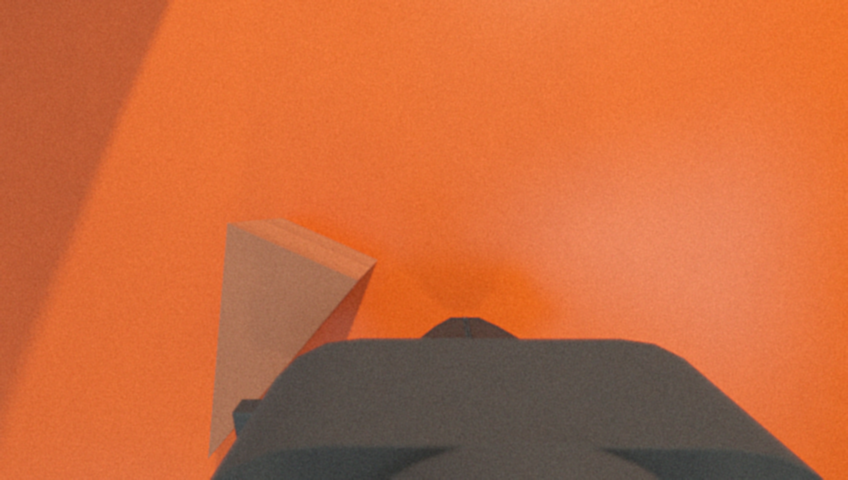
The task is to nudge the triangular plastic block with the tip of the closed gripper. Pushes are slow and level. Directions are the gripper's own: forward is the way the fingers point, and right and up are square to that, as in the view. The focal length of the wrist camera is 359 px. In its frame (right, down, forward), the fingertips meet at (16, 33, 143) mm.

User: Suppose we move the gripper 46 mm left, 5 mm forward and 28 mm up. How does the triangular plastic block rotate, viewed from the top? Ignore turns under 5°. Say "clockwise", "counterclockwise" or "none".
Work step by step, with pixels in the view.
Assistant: The push goes from (464, 322) to (348, 252).
In the view, it goes mostly left.
The center of mass is at (289, 305). Projected to the push's height, it's at (303, 295).
The push's line passes above the center of mass.
Pushing left, above the center of mass, turns it counterclockwise.
Answer: counterclockwise
